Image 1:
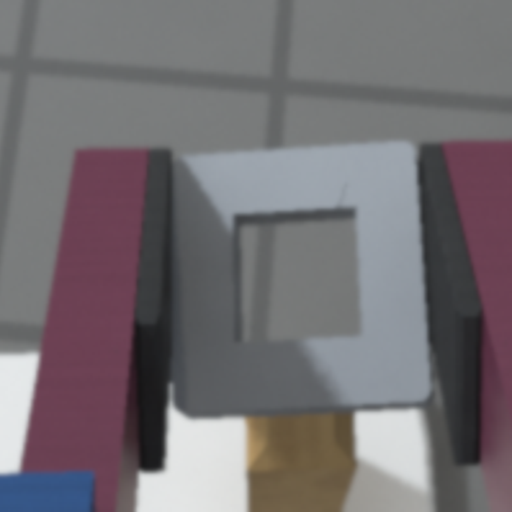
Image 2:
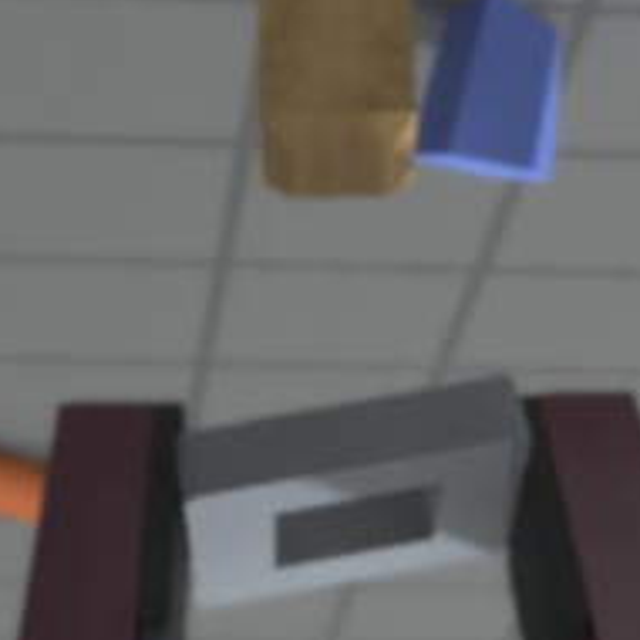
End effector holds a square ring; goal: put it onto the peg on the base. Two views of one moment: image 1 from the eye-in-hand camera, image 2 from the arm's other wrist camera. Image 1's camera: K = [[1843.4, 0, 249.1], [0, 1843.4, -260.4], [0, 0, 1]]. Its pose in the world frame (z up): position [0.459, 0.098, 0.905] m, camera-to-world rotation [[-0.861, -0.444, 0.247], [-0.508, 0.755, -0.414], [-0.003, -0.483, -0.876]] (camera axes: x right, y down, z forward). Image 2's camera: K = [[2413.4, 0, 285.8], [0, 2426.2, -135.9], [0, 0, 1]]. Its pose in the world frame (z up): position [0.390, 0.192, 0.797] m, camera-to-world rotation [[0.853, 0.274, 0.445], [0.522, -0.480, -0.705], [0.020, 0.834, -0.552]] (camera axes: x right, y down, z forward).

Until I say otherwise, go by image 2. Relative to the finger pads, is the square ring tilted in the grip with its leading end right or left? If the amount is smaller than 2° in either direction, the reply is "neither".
Left
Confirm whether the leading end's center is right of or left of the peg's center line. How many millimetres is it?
0 mm
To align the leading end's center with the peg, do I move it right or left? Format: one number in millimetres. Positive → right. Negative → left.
0
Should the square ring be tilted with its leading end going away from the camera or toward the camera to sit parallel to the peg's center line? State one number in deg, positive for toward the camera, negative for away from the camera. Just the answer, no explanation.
0
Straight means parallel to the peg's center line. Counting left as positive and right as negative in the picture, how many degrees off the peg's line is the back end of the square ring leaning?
-9°
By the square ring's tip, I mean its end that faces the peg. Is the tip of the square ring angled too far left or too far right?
Too far left
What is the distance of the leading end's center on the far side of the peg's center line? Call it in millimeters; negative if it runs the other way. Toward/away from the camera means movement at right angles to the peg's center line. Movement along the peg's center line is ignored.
+7
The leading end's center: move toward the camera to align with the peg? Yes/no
Yes
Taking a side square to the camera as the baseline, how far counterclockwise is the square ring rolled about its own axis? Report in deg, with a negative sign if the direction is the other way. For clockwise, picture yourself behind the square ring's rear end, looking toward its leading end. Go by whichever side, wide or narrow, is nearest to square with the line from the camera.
-5
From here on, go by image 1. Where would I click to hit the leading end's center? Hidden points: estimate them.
(303, 284)
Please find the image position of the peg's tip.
(300, 407)
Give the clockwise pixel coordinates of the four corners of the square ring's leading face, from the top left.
(180, 169), (418, 153), (435, 409), (181, 421)
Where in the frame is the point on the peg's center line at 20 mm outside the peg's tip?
(305, 367)
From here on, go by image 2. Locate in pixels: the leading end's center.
(343, 463)
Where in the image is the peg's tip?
(338, 176)
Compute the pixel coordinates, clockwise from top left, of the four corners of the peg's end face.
(291, 156), (386, 154), (384, 196), (292, 198)
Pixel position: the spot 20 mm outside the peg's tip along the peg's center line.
(349, 472)
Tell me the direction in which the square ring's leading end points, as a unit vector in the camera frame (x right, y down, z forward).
[-0.18, -0.81, 0.55]
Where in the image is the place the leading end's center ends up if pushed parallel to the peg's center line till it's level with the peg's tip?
(335, 225)
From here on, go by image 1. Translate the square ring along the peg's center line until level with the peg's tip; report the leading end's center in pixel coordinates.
(298, 324)
